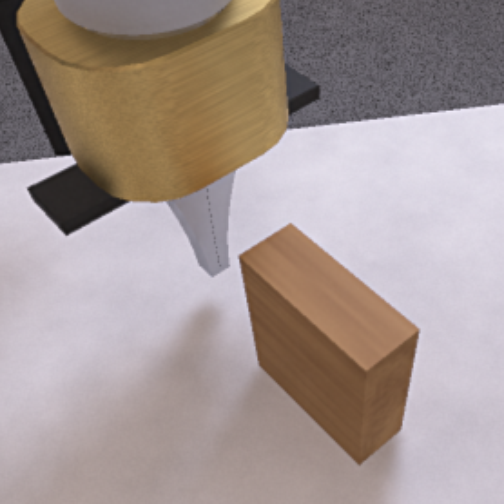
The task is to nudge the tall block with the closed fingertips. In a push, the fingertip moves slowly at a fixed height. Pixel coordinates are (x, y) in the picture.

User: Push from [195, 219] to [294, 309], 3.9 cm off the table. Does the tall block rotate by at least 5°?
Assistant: No.
